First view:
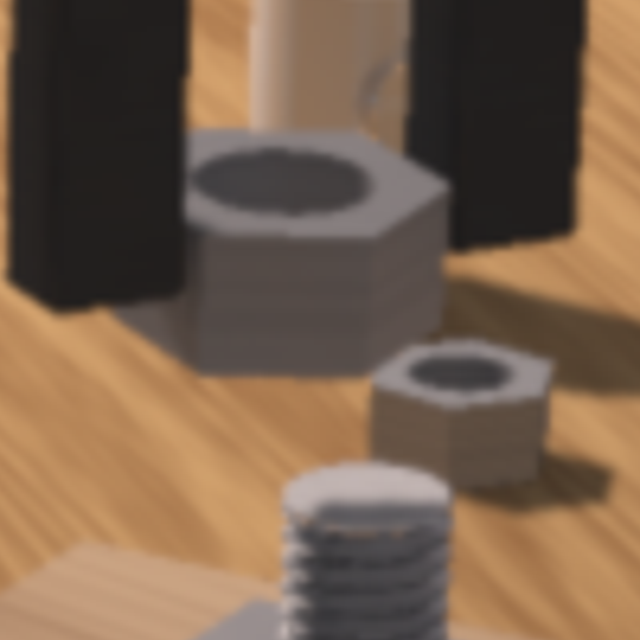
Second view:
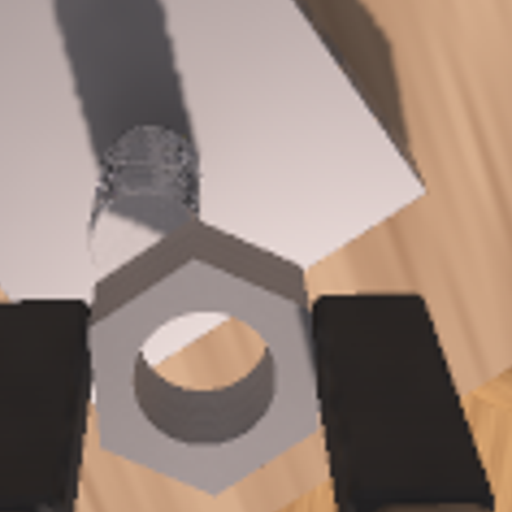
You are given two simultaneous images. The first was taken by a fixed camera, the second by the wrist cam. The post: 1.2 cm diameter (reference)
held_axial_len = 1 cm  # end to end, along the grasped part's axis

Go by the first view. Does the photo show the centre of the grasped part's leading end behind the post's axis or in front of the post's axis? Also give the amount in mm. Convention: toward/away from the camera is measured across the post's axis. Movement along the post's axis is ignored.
0 mm
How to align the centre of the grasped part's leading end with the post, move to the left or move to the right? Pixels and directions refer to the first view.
Right
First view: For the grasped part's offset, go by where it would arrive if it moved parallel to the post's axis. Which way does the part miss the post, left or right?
left
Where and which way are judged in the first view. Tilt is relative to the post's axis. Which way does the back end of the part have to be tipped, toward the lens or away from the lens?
Away from the lens
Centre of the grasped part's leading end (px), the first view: (276, 325)
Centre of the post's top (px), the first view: (368, 492)
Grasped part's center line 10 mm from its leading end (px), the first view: (283, 184)
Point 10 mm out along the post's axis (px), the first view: (374, 352)
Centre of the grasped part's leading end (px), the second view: (203, 328)
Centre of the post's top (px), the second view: (145, 244)
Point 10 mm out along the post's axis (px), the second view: (142, 288)
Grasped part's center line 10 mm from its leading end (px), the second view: (204, 378)
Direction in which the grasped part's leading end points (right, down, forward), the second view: [-0.02, -0.18, 0.98]
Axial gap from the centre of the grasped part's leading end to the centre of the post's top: 12 mm
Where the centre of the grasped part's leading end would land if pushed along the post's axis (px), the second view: (202, 274)
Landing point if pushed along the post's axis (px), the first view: (270, 488)
